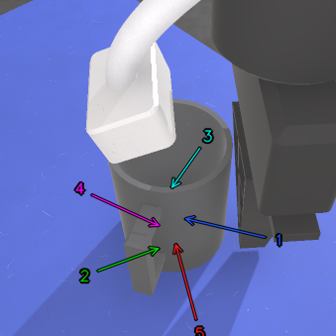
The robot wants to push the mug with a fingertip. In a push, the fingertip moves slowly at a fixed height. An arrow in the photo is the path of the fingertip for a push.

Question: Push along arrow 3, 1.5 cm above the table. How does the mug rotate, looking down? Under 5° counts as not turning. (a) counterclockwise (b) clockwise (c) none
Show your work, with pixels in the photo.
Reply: The push goes from (199, 148) to (172, 187).
In the photo, it goes mostly down.
The center of mass is at (169, 202). Projected to the push's height, it's at (171, 223).
The push's line passes left of the center of mass.
Pushing down, left of the center of mass, turns it counterclockwise.
Answer: a
